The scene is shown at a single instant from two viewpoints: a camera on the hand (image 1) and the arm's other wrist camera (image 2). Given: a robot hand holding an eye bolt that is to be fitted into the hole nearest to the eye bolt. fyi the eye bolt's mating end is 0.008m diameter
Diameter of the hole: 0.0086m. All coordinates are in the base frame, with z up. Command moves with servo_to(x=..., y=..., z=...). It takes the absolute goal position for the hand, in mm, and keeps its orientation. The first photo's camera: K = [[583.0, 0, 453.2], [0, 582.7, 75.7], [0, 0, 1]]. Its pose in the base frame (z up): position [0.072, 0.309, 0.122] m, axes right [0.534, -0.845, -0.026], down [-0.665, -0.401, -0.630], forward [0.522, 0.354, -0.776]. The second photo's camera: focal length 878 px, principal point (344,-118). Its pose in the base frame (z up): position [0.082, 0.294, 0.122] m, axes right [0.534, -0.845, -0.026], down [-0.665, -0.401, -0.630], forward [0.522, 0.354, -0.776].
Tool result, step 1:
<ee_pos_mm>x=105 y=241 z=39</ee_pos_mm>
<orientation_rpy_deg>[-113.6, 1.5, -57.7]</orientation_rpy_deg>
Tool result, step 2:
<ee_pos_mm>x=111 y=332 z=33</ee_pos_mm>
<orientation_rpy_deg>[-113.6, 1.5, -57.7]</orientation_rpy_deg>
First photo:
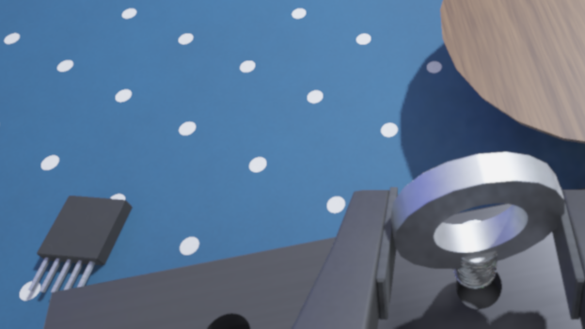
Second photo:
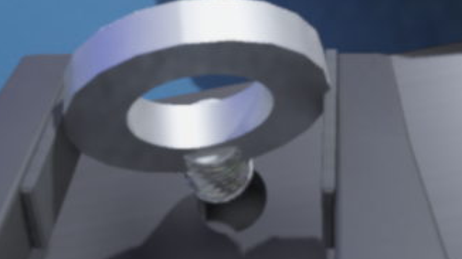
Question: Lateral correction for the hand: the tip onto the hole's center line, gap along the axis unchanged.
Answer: servo_to(x=111, y=331, z=33)
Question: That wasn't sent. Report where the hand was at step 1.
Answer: x=105 y=241 z=39
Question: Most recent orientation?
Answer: [-113.6, 1.5, -57.7]
